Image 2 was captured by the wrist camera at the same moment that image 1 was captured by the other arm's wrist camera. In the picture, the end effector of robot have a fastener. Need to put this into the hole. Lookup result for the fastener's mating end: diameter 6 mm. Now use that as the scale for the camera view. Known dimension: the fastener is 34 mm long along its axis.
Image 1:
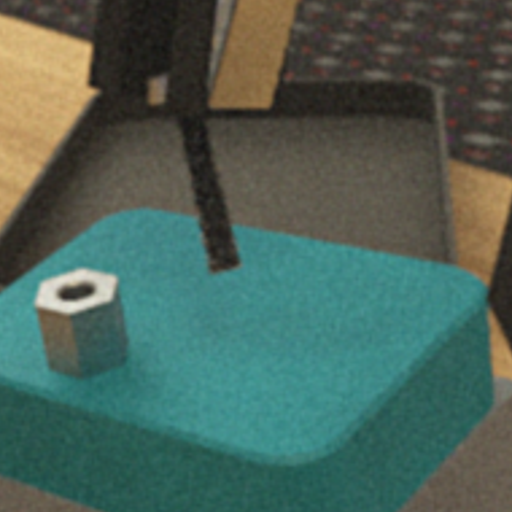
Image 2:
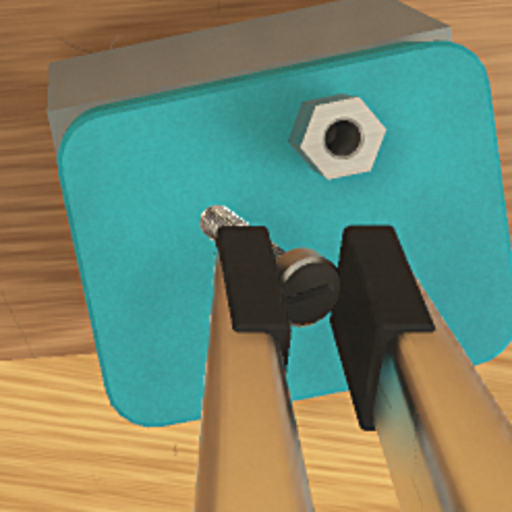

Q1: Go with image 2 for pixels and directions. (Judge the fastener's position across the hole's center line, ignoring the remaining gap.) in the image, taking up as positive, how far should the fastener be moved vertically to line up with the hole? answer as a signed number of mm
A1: +13.9 mm
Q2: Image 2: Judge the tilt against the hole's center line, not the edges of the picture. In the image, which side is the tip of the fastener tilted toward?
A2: Left
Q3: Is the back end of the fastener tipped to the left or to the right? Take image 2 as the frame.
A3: right
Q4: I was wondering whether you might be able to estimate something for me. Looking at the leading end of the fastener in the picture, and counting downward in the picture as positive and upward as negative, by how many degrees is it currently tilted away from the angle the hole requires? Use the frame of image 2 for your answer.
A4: -11°
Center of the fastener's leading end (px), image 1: (225, 270)
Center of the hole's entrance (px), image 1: (76, 290)
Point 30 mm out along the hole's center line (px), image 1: (45, 133)
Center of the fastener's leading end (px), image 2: (214, 220)
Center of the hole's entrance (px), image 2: (343, 138)
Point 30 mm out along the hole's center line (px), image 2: (387, 154)
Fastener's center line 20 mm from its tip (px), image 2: (267, 261)
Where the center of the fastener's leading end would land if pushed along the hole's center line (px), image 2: (211, 216)
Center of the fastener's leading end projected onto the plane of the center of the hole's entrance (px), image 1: (229, 294)
